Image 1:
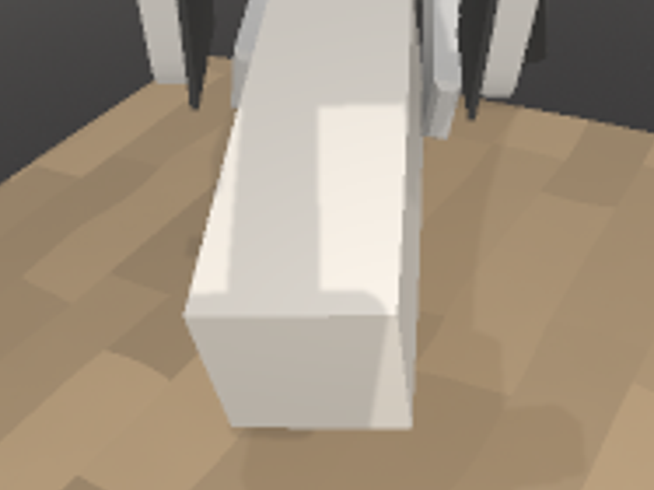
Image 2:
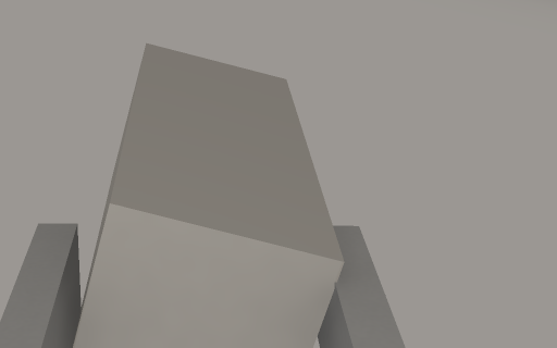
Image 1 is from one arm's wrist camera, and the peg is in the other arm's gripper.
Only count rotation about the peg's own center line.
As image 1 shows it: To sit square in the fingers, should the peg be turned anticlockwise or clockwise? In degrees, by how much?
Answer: 15 degrees clockwise
